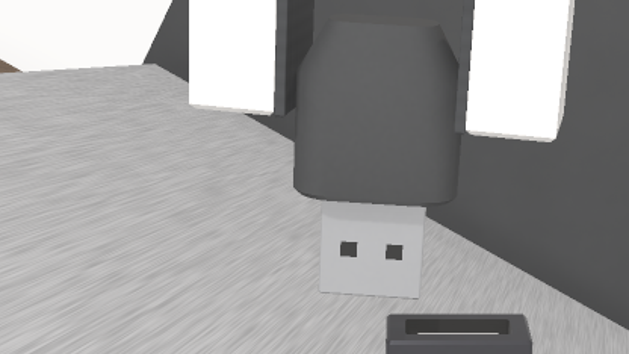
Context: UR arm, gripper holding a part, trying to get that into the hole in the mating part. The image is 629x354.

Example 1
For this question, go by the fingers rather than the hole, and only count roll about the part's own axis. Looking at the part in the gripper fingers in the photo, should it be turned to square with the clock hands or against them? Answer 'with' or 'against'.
with
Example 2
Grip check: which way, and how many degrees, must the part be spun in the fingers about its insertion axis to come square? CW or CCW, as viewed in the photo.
CW 8°
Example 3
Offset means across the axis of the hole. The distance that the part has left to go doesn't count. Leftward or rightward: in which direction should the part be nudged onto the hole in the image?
Rightward
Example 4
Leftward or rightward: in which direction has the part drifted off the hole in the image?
Leftward
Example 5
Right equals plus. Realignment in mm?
10.5 mm
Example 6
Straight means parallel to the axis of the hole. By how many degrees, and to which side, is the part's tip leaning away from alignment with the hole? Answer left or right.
3 degrees, left
